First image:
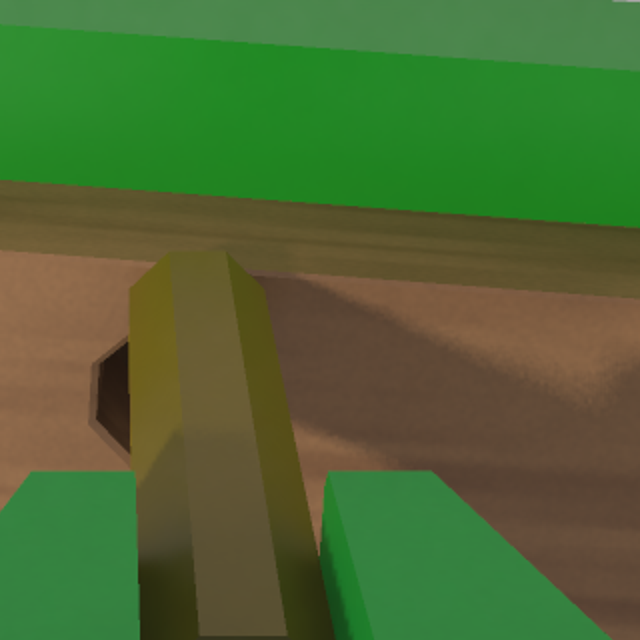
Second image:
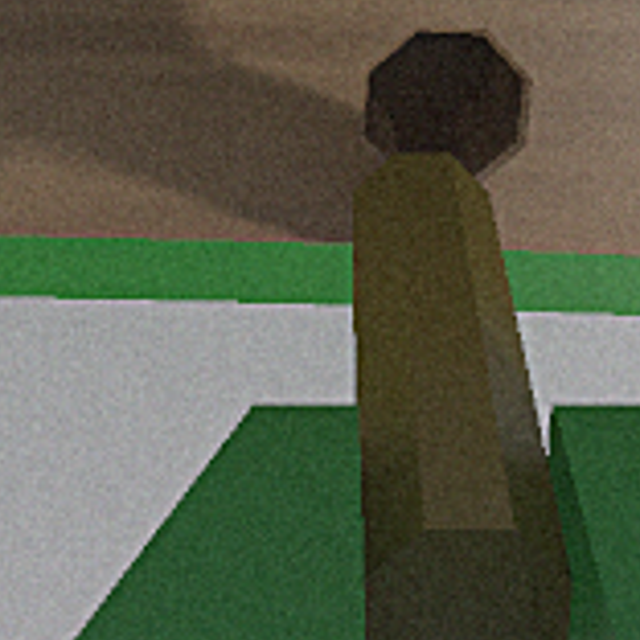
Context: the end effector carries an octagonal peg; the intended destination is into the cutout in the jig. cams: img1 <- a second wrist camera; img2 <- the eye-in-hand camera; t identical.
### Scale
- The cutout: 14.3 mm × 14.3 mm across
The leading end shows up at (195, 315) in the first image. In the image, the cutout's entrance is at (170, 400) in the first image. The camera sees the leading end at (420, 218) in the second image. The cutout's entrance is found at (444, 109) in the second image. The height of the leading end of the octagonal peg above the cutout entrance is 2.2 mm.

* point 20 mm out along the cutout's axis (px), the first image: (163, 497)
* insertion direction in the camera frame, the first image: [0.06, -0.49, 0.87]
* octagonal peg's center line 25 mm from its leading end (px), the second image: (433, 334)
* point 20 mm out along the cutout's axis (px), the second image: (472, 188)
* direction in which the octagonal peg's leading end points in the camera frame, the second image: [0.00, -0.50, 0.87]
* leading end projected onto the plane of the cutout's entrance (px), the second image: (417, 209)
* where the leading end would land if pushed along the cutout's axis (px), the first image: (196, 306)
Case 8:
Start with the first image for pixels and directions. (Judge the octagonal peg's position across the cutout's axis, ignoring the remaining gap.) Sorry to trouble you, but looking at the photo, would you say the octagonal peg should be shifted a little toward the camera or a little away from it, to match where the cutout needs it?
away
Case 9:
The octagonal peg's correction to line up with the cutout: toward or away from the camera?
Away
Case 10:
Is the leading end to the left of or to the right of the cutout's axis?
right
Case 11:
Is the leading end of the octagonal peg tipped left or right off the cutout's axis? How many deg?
left, 3.3°
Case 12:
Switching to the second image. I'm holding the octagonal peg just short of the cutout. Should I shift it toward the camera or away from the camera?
I should shift it toward the camera.
